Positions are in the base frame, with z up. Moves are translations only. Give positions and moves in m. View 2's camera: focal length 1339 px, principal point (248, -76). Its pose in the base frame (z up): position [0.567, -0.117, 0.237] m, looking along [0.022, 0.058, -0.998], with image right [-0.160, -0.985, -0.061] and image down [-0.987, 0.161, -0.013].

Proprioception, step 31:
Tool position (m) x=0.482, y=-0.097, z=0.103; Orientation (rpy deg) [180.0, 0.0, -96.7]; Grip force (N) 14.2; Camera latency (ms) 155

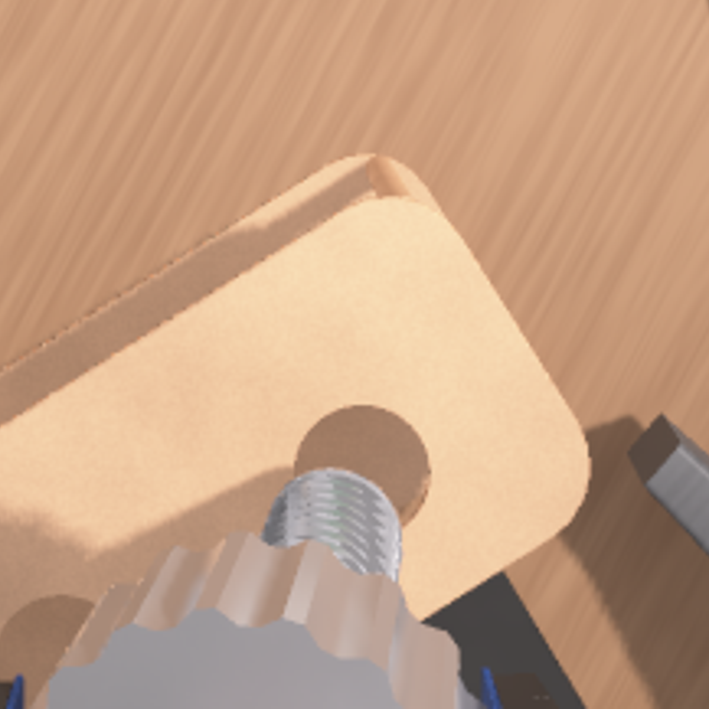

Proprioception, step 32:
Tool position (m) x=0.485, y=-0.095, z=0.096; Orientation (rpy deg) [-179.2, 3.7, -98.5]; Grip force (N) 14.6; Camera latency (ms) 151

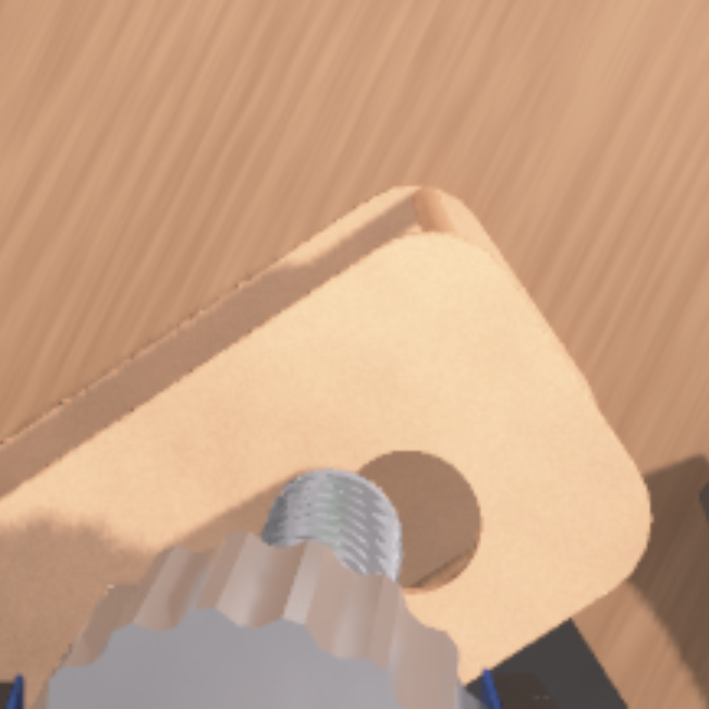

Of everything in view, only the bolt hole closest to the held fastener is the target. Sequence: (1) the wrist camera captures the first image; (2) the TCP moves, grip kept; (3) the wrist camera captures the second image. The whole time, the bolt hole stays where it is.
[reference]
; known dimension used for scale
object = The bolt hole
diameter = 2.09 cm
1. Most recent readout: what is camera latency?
151 ms

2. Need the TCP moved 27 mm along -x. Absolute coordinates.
x=0.458, y=-0.095, z=0.096

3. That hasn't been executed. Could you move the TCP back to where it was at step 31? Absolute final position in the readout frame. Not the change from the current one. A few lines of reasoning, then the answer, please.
Now at x=0.485, y=-0.095, z=0.096
Move by x=-0.003, y=-0.002, z=0.007
x: 0.485 - 0.003 = 0.482
y: -0.095 - 0.002 = -0.097
z: 0.096 + 0.007 = 0.103
Answer: x=0.482, y=-0.097, z=0.103
